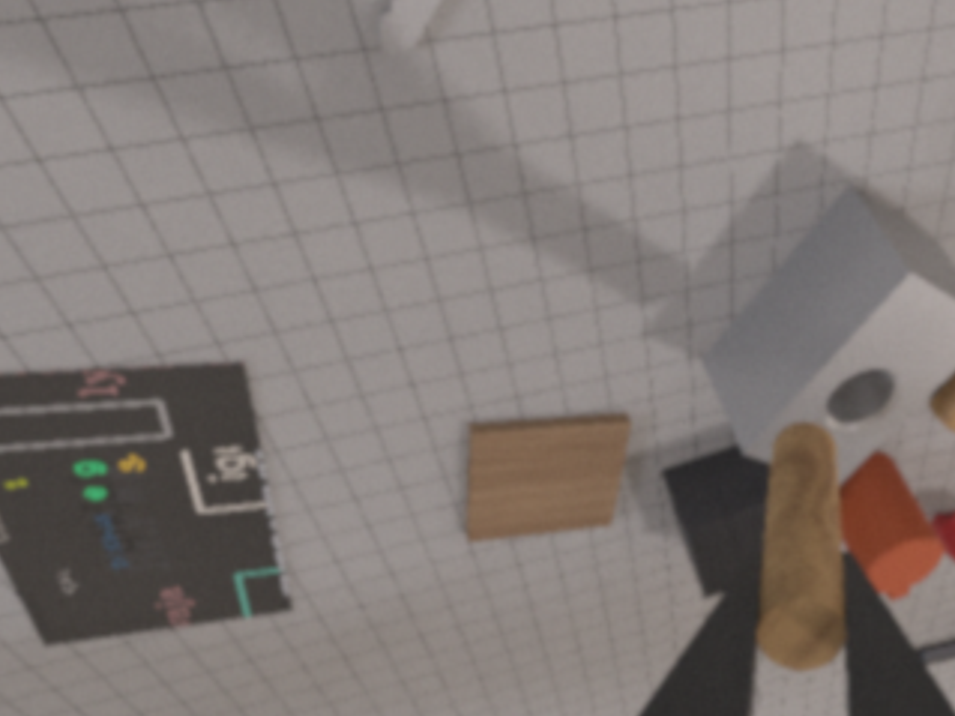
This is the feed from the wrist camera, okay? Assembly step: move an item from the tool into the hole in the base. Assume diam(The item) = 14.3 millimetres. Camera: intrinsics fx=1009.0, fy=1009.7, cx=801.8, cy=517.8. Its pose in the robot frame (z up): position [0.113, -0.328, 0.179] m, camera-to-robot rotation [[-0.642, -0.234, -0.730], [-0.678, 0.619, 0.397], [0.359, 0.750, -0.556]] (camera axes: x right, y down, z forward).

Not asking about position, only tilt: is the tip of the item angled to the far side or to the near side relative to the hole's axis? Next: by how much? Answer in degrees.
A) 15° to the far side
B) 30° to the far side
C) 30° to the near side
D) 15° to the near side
B
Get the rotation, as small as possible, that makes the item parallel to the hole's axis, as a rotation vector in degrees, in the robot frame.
[-2, -32, 0]
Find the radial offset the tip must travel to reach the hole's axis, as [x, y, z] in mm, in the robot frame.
[-14.1, -12.5, 0.0]
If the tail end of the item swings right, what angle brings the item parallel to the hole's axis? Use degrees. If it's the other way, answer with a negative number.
10
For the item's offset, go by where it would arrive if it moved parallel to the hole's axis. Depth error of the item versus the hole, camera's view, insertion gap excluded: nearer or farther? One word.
nearer
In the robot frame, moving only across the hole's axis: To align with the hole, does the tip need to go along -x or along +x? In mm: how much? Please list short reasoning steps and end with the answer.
Move right ≈ 17.1 mm, along [-0.40, -0.92, 0.00]
Move to the far side ≈ 7.9 mm, along [-0.92, 0.40, 0.00]
x: 17.1 × -0.4 + 7.9 × -0.92 = -14.1 mm
Answer: -x, 14.1 mm
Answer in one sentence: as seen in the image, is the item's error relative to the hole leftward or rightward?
Its error is leftward.
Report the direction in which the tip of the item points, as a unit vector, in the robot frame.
[-0.53, 0.03, -0.85]
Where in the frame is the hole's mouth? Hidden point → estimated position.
(863, 400)
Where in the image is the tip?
(804, 451)
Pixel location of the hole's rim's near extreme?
(852, 379)
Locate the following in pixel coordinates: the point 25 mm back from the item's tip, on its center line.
(803, 505)
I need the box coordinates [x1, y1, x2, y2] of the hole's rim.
[828, 372, 896, 427]
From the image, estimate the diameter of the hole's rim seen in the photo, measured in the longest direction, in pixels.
75 px
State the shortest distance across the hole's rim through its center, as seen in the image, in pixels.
46 px
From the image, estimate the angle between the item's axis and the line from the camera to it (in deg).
26°
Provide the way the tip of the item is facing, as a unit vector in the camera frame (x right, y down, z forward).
[0.01, -0.49, 0.87]
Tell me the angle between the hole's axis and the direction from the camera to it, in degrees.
52°
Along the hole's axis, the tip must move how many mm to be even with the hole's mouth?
10.7 mm
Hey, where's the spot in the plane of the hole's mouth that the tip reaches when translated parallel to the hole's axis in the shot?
(787, 417)
